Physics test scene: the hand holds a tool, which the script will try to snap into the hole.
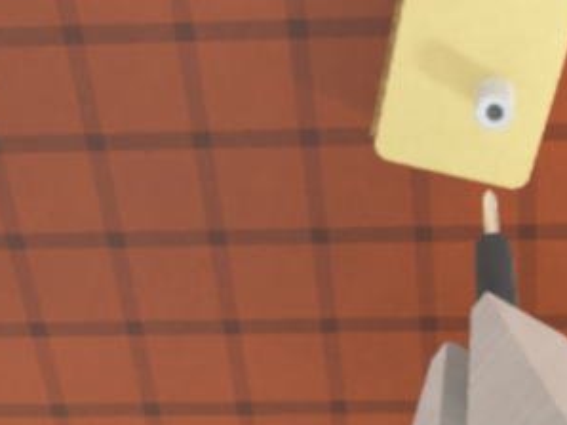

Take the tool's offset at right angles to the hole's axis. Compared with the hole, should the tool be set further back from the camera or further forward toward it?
Further forward
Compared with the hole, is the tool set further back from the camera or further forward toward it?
Further back
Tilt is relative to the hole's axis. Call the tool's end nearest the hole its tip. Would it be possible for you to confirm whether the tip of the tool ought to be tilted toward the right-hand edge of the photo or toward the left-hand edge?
It ought to be tilted toward the right-hand edge.
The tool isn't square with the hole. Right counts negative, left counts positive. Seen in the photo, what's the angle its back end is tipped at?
-3°
